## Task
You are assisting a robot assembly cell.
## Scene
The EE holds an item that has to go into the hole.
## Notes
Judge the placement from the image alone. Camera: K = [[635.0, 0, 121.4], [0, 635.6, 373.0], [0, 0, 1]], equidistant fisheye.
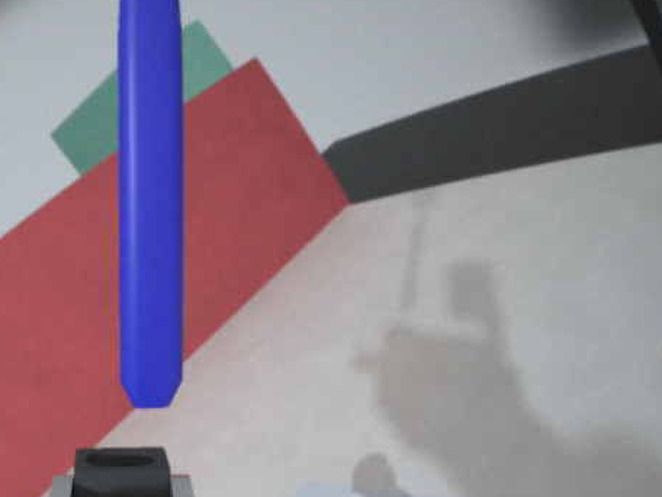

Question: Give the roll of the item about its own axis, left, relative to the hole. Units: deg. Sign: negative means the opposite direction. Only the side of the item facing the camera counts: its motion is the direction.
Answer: -5
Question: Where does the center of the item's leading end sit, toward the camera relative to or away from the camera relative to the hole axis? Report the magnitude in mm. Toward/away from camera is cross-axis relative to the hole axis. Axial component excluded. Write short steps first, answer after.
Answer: Leading end at [151, 405], hole at [121, 458]
Gap along the axis ≈ 8.5 mm
Pushed straight in, it lands at [150, 457]
Its miss has a component of 1.2 px away from the camera
Scale that way ≈ 2.23 px/mm
Offset = 1.2 / 2.23 = 0.5 mm
Answer: 0.5 mm away
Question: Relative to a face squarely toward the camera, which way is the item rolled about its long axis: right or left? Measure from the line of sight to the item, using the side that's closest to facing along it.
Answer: right
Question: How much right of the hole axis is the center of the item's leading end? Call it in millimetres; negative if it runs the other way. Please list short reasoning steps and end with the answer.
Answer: Leading end at [151, 405], hole at [121, 458]
Gap along the axis ≈ 8.5 mm
Pushed straight in, it lands at [150, 457]
Its miss has a component of 29.5 px right
Scale that way ≈ 6.38 px/mm
Offset = 29.5 / 6.38 = 4.6 mm
Answer: 4.6
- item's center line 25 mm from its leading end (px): [151, 240]
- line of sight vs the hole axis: 69°
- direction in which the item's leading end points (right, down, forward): [0.01, 0.97, 0.22]
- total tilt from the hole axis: 0°
